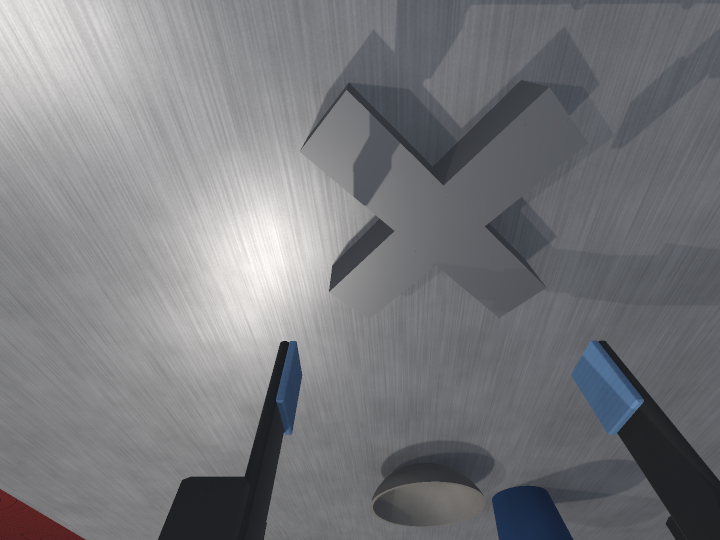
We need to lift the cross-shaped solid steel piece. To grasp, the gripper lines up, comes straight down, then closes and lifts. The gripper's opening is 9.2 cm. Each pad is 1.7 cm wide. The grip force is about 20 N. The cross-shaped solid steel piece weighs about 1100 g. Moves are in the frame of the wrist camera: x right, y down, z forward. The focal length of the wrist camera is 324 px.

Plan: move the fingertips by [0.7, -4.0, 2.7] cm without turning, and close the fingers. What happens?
The fingers miss it, and close on air.
